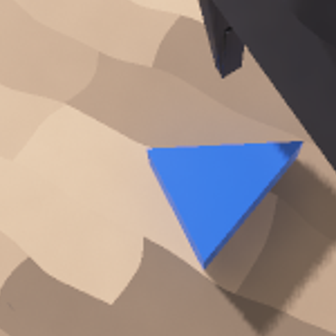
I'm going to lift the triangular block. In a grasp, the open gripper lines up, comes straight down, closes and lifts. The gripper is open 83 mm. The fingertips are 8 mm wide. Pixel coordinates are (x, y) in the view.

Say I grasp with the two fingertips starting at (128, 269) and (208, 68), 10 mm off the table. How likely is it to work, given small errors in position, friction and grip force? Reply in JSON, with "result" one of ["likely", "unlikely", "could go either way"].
{"result": "could go either way"}
